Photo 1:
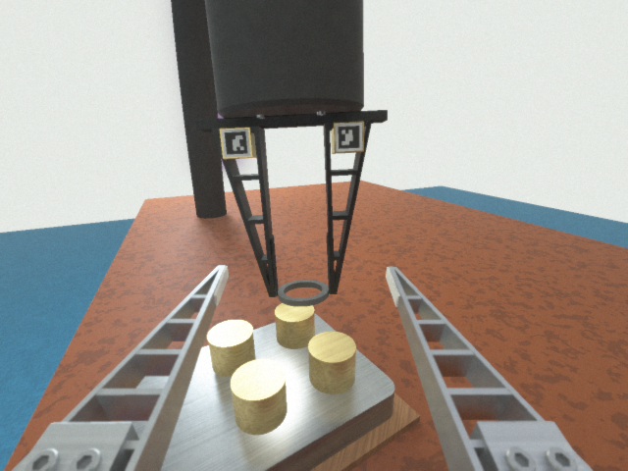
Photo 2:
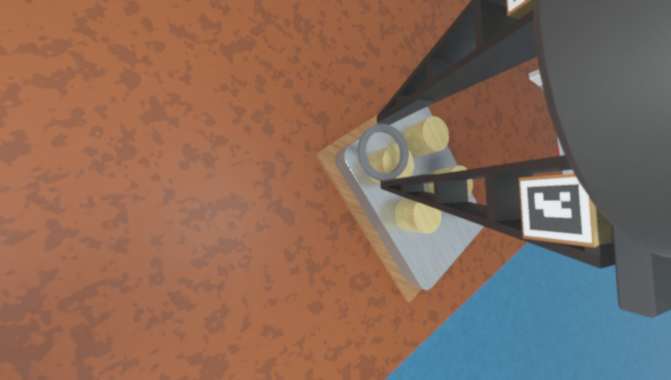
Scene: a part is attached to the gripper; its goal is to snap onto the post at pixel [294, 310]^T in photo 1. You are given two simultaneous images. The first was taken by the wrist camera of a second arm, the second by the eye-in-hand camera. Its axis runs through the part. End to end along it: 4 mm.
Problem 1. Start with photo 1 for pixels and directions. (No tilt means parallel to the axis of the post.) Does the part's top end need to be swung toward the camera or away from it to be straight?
The top end needs to be swung toward the camera.
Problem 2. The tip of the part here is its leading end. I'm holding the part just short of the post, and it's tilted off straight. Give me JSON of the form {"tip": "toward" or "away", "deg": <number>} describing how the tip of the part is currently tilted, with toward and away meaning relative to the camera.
{"tip": "toward", "deg": 4}
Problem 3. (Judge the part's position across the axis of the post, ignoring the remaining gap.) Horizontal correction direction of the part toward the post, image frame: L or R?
L
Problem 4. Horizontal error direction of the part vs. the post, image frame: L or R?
R
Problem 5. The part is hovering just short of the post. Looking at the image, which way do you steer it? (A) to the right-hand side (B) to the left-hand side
B
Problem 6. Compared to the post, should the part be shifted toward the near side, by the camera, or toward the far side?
Toward the near side, 14.5 mm.
